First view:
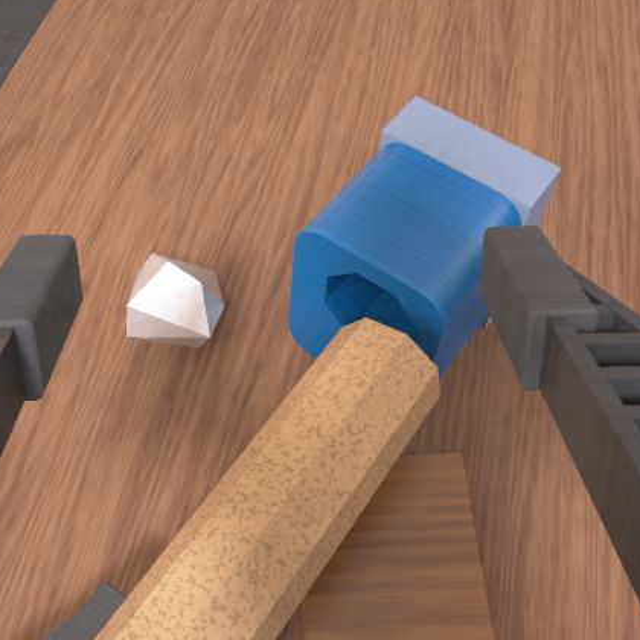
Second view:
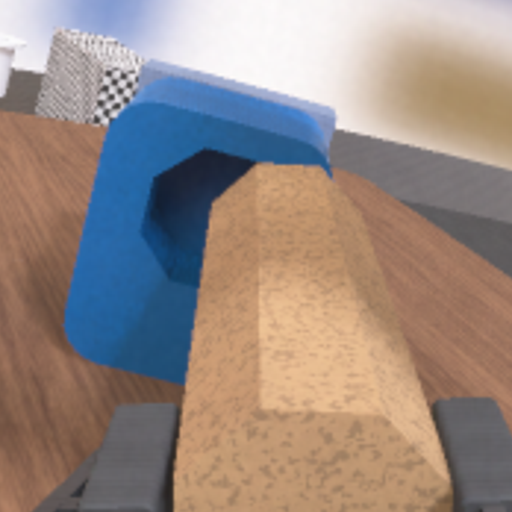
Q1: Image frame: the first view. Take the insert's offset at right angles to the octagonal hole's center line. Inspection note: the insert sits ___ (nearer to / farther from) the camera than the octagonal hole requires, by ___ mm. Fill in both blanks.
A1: Nearer to, 9 mm

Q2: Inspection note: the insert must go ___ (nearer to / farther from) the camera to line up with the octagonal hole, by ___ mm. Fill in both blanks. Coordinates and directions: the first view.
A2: Farther from, 9 mm

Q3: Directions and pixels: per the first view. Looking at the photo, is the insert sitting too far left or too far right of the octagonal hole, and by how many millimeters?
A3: Too far right, 14 mm

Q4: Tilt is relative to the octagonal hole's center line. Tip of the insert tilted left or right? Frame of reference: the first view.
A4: Left
